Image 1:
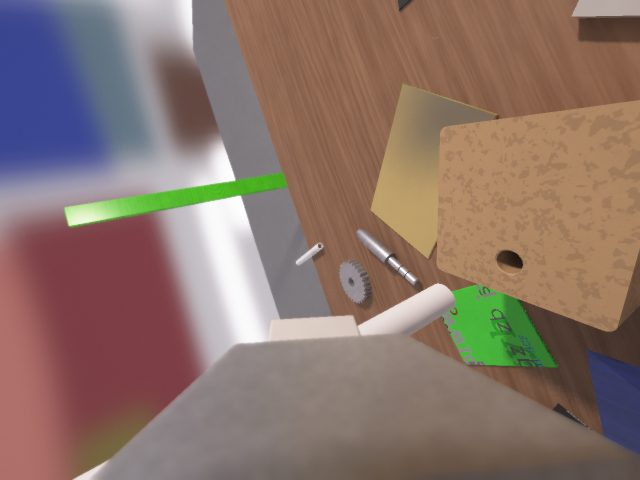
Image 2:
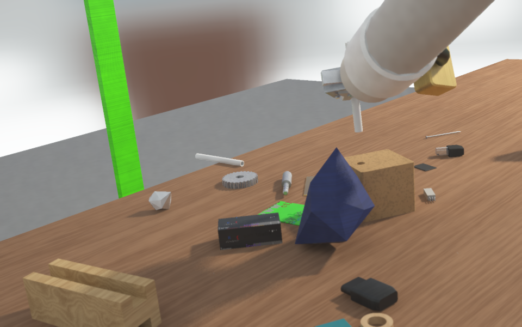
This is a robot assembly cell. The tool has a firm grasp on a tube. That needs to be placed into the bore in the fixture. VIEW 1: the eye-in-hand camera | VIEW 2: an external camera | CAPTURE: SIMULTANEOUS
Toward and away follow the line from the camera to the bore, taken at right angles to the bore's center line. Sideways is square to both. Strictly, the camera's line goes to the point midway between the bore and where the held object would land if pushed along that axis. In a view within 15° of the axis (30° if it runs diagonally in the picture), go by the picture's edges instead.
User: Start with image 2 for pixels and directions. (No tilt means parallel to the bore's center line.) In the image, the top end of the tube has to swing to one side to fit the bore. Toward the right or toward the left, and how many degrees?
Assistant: Toward the right, 3°
